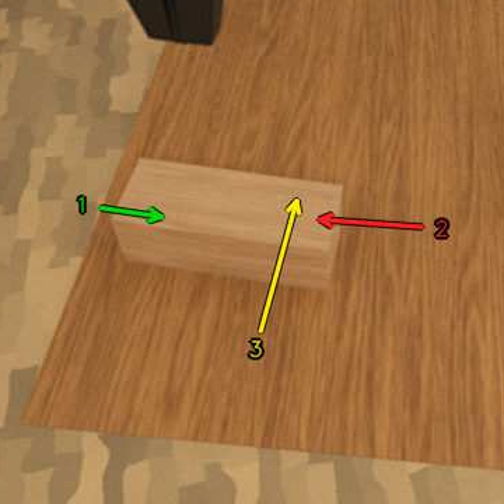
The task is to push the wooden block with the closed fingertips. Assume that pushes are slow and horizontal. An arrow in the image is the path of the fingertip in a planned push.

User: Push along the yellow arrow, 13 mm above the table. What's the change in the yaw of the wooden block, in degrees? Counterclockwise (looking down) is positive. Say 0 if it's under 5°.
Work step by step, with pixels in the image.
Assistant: The push goes from (260, 330) to (296, 200).
In the image, it goes mostly up.
The center of mass is at (232, 223).
The push's line passes right of the center of mass.
Pushing up, right of the center of mass, turns it counterclockwise.
Answer: 44
